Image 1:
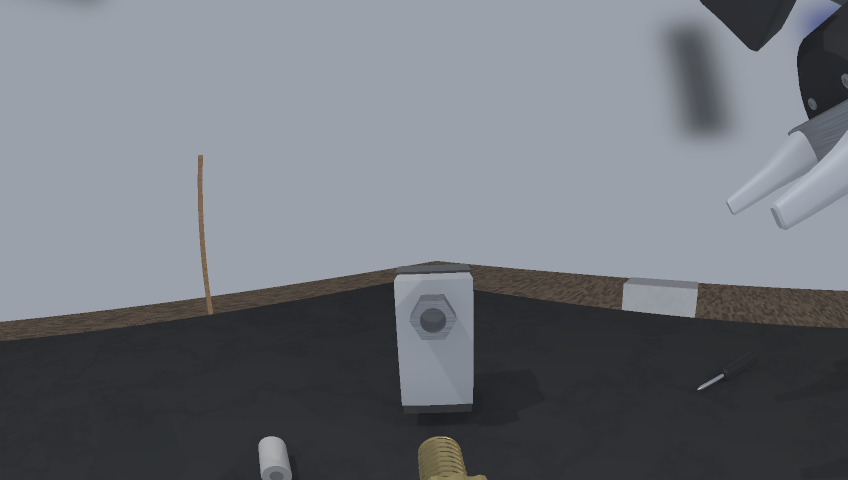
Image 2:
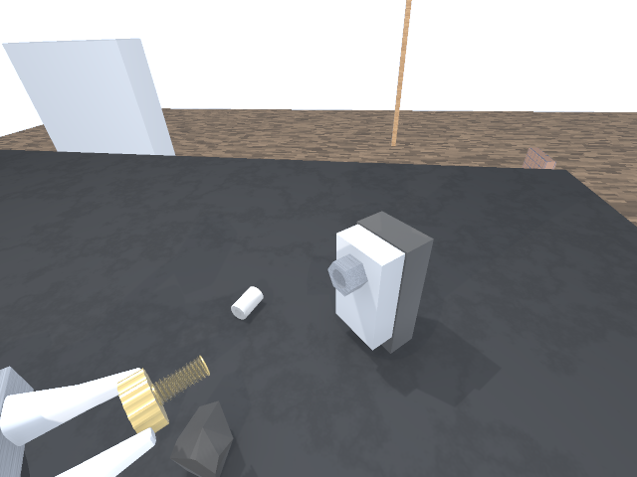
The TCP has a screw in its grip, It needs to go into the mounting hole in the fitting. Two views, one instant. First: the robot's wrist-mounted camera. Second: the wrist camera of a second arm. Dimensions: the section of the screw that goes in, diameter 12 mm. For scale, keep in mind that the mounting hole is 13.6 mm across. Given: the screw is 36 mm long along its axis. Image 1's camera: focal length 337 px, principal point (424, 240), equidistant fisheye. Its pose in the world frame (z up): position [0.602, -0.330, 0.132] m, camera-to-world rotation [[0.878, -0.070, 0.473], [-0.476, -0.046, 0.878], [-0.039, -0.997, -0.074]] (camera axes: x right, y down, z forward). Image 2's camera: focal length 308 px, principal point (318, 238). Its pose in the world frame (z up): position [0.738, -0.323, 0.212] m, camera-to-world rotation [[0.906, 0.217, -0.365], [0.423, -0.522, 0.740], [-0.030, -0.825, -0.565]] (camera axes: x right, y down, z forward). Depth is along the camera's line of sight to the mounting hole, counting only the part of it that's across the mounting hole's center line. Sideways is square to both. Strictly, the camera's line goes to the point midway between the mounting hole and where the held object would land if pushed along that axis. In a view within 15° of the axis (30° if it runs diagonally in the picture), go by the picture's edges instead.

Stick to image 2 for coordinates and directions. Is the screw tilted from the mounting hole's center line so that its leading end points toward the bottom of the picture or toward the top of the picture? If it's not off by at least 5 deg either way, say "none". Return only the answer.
none

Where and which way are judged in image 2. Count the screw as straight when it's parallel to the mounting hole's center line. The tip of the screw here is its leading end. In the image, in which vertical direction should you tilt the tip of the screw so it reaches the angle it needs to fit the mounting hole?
Down

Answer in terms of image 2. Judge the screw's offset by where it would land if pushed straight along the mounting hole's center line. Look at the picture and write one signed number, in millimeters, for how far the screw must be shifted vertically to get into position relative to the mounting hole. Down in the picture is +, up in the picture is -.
-8 mm

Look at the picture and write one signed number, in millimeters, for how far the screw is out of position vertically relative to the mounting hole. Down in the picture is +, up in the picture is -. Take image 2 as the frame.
+8 mm

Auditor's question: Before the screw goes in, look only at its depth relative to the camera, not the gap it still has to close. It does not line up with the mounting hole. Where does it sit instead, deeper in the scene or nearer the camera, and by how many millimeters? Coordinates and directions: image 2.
Deeper in the scene, 7 mm

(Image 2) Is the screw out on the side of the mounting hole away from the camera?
Yes

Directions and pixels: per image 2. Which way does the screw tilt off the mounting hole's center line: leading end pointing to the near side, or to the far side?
far side

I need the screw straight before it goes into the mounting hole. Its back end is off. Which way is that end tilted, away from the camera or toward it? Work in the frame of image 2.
Toward the camera.
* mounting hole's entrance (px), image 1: (433, 320)
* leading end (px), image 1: (438, 451)
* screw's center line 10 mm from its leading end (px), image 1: (442, 474)
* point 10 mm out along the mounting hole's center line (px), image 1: (433, 327)
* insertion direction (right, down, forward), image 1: [0.03, -0.07, 1.00]
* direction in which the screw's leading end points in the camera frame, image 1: [-0.06, -0.07, 1.00]
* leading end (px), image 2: (205, 364)
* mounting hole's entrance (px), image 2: (339, 279)
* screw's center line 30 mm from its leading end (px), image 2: (144, 402)
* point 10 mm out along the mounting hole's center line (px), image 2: (326, 285)
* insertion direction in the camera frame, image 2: [0.82, -0.34, 0.46]
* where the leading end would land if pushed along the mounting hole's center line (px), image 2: (340, 292)
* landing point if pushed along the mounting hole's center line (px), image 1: (436, 339)

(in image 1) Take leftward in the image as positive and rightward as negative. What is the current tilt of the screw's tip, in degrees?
5°
